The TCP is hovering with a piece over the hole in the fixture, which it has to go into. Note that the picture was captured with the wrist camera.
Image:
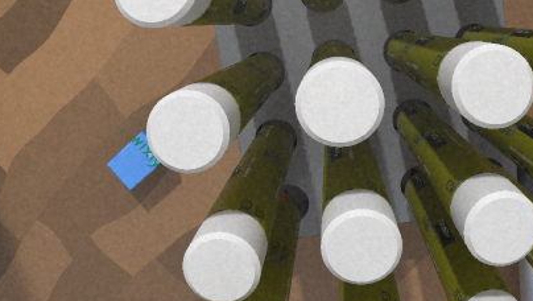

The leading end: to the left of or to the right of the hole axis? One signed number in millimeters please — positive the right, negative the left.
-2.1
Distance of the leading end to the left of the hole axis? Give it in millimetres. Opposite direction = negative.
+2.1
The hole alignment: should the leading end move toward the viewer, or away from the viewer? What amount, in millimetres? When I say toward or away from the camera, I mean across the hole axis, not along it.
Away, 4.8 mm
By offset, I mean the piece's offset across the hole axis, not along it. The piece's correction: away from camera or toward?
Away from the camera.
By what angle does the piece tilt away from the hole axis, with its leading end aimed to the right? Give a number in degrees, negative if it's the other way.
+0.3
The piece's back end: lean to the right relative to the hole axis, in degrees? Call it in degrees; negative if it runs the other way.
-0.3
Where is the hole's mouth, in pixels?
[288, 204]
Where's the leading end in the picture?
[285, 192]
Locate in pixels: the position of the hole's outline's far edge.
[284, 223]
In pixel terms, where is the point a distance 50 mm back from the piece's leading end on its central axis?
[274, 235]
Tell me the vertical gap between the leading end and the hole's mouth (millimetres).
0.2 mm
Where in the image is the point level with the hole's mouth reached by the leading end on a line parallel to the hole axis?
[285, 191]
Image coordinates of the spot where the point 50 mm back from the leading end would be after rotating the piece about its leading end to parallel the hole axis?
[275, 236]
